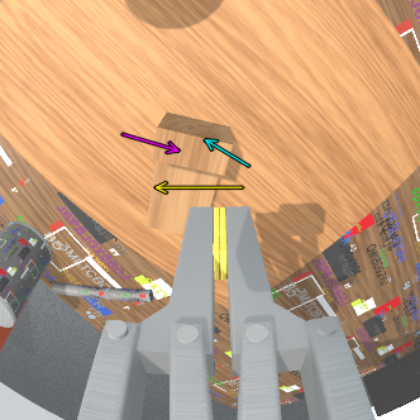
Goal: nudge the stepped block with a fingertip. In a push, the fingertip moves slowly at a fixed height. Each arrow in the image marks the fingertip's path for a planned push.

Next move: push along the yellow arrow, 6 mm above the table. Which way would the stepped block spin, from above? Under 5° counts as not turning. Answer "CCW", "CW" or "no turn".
CW
